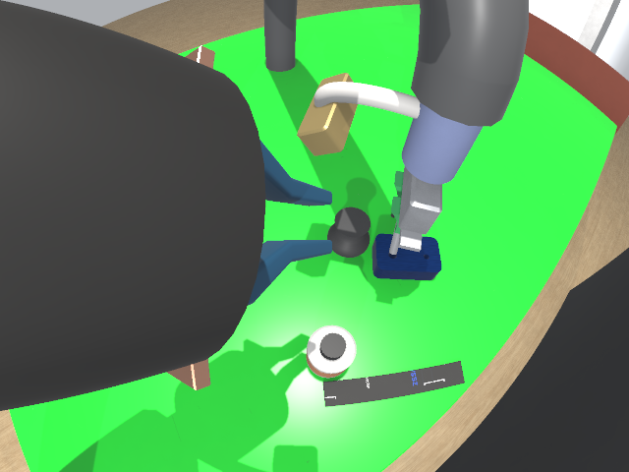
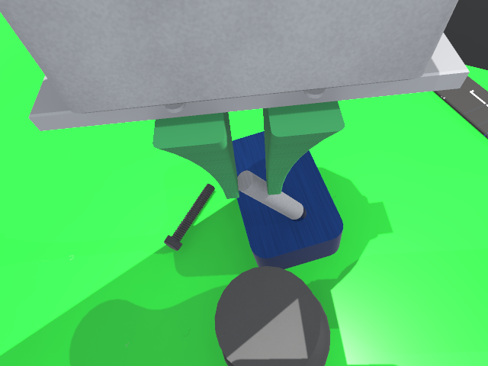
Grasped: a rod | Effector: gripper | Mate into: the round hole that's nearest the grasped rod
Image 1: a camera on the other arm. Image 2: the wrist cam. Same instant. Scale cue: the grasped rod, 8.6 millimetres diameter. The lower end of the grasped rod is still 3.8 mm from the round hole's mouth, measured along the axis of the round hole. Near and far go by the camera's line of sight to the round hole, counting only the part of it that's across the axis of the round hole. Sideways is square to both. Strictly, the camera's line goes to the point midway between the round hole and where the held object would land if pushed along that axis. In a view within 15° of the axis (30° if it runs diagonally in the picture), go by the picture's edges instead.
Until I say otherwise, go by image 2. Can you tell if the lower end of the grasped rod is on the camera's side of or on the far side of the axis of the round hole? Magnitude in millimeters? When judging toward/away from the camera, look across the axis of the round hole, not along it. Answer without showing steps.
camera's side, 1 mm

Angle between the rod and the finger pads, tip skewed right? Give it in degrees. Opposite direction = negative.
+34

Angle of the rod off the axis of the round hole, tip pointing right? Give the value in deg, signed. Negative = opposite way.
+29

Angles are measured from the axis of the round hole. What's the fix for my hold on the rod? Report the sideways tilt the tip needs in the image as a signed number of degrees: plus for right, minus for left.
-29°

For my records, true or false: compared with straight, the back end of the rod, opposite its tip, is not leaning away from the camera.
True

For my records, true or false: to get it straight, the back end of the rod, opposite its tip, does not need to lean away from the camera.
False
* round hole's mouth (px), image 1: (392, 254)
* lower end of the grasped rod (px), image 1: (392, 252)
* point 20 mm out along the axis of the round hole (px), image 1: (397, 245)
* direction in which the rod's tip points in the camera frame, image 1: [-0.10, 0.87, 0.48]
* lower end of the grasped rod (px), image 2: (295, 210)
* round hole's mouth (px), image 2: (296, 212)
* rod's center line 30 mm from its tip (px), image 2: (258, 189)
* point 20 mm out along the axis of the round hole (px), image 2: (295, 192)
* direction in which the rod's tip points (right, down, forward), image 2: [0.62, 0.36, 0.70]
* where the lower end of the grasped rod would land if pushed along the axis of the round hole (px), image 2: (295, 214)
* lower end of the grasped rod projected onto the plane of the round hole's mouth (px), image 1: (391, 254)

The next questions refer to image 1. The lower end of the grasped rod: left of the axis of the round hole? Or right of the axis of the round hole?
left

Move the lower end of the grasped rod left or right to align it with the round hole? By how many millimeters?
right, 1 mm
